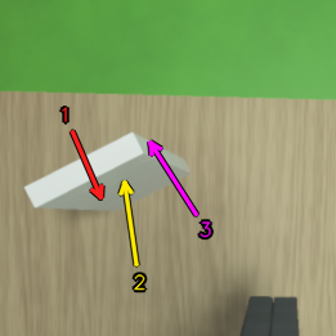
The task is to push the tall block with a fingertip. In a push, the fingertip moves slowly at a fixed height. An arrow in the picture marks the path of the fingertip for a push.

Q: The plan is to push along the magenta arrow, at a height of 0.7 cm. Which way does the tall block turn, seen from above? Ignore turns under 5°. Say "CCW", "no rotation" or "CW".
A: CCW
